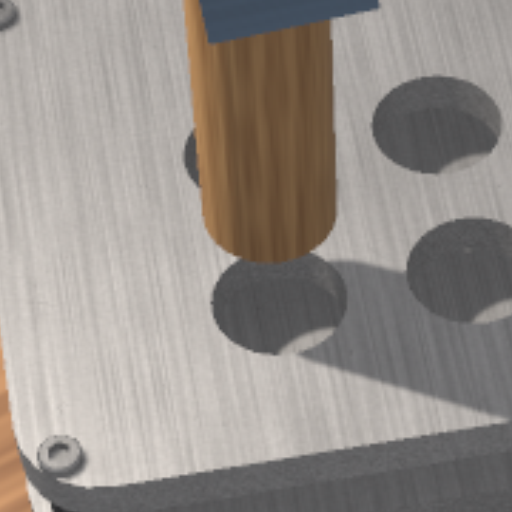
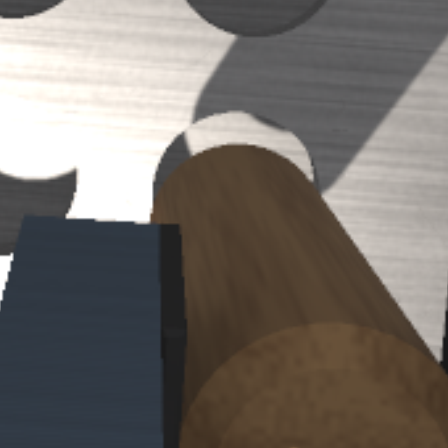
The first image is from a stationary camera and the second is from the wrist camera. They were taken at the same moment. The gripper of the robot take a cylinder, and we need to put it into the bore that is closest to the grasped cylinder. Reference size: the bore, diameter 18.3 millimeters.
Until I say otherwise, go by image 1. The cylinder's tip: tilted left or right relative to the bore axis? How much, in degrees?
1° left
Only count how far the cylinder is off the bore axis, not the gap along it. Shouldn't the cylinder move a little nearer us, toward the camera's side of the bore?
Yes
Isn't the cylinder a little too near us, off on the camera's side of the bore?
No
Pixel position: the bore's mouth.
[279, 300]
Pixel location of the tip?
[270, 219]
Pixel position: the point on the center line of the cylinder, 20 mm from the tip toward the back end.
[264, 118]
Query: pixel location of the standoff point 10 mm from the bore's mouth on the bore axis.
[274, 253]
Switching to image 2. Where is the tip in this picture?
[235, 226]
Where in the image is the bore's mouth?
[235, 194]
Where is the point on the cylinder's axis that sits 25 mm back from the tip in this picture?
[258, 286]
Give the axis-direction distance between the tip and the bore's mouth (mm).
16
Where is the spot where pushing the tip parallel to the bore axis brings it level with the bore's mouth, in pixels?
[227, 194]
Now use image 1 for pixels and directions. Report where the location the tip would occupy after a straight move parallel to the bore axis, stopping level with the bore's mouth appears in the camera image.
[277, 295]
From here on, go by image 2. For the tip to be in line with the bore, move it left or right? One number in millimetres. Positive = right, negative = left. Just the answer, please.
+1
